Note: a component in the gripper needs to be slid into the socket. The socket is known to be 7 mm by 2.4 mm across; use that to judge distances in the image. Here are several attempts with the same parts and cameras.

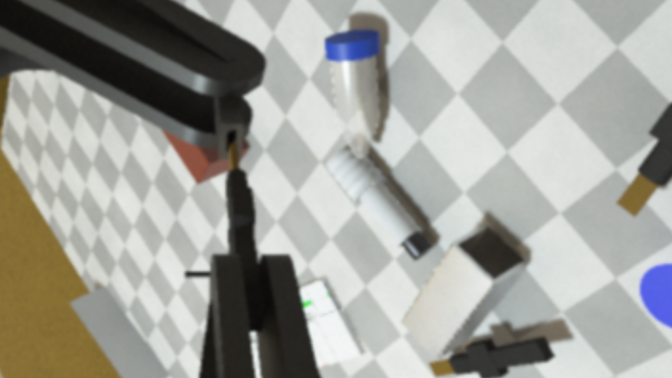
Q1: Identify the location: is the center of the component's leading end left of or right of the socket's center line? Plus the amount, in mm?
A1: 0 mm
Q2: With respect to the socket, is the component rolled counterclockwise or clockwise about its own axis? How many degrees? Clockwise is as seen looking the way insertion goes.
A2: 0.0°
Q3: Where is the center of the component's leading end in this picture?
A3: [232, 152]
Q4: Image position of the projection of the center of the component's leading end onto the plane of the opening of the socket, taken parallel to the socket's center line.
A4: [231, 142]
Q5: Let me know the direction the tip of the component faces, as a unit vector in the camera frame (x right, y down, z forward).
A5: [0.00, -0.61, 0.79]

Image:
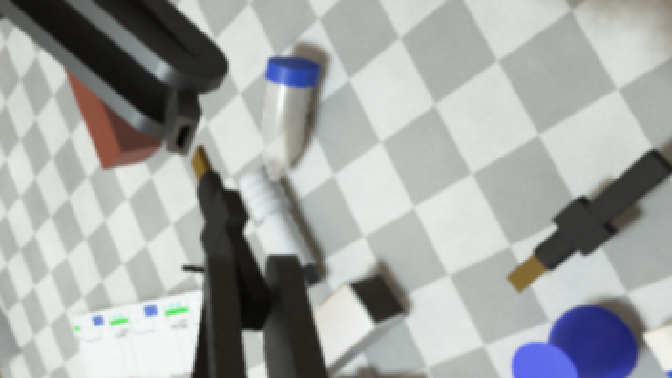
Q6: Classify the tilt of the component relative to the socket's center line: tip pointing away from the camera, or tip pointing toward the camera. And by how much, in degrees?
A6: 0.4° away
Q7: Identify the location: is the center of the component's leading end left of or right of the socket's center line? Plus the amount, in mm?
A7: 3 mm right
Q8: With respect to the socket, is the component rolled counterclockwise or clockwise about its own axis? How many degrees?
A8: 0.3° counterclockwise
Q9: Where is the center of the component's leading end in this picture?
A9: [196, 155]
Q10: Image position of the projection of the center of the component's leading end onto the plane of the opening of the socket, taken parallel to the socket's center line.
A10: [196, 145]
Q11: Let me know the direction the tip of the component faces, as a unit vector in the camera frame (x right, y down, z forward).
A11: [-0.17, -0.59, 0.79]

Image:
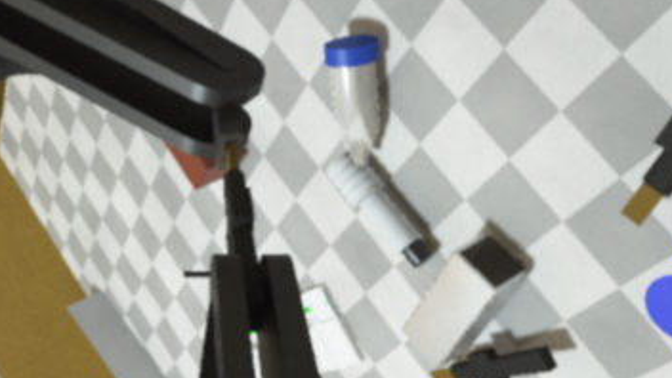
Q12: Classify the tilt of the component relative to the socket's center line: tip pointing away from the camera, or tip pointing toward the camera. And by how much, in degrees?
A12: 0.0°
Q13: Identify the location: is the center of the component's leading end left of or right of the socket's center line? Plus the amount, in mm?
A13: 0 mm
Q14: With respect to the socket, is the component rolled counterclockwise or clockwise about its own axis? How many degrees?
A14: 0.0°
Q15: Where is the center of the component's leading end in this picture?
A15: [230, 152]
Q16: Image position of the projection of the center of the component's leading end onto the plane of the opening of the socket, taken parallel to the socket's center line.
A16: [229, 152]
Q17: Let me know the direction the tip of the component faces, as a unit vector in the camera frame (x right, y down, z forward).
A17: [-0.01, -0.61, 0.79]

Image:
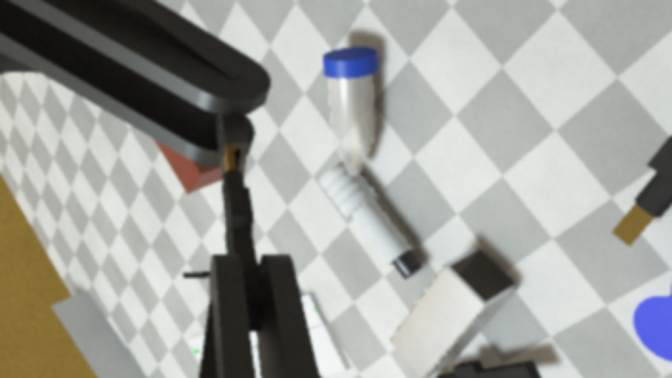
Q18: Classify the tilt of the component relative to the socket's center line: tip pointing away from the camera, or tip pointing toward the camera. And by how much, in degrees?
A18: 0.2° away
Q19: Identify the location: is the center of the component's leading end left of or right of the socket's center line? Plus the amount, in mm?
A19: 1 mm left
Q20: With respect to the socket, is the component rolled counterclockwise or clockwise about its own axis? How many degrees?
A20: 2.4° counterclockwise
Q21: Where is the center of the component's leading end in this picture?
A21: [228, 153]
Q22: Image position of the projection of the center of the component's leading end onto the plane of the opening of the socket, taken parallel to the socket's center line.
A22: [228, 152]
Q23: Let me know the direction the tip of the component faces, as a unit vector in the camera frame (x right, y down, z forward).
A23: [-0.01, -0.60, 0.80]

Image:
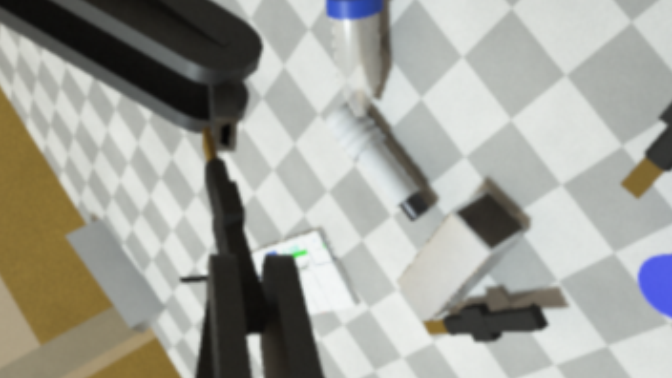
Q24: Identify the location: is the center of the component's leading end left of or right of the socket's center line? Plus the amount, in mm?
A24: 5 mm left
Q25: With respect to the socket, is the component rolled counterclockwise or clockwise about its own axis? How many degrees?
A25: 0.0°
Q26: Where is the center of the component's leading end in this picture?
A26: [205, 136]
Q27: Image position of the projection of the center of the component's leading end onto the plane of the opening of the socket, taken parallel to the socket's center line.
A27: [205, 135]
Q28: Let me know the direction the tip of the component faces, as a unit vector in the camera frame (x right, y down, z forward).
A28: [-0.13, -0.69, 0.72]

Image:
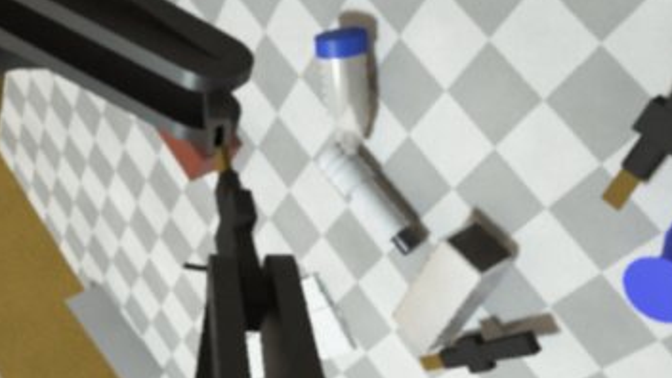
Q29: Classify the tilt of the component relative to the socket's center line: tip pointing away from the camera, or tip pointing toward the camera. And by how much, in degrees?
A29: 0.0°
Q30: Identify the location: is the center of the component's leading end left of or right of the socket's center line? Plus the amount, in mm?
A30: 0 mm
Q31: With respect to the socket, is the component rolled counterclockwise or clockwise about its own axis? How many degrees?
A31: 12.8° clockwise
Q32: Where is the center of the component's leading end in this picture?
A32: [220, 153]
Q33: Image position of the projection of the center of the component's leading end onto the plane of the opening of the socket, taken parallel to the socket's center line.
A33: [218, 136]
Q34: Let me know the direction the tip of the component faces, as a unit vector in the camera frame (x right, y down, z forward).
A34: [-0.05, -0.60, 0.80]
